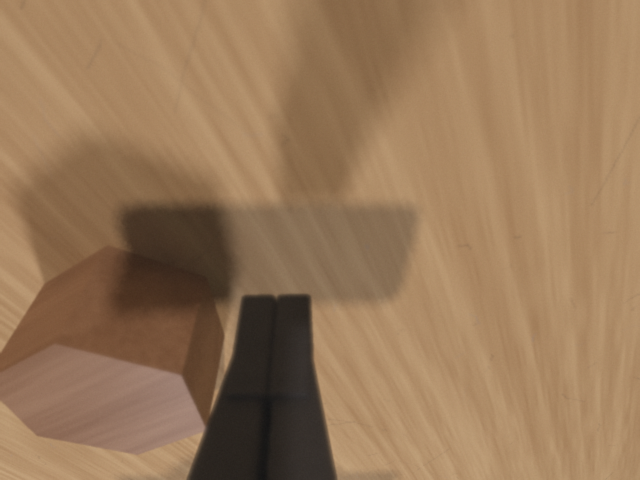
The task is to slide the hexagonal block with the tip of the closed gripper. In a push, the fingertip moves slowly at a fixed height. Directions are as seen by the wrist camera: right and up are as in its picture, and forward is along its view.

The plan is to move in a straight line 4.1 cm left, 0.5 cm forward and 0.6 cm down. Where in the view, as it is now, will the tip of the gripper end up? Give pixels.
(108, 345)

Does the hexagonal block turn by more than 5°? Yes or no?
Yes
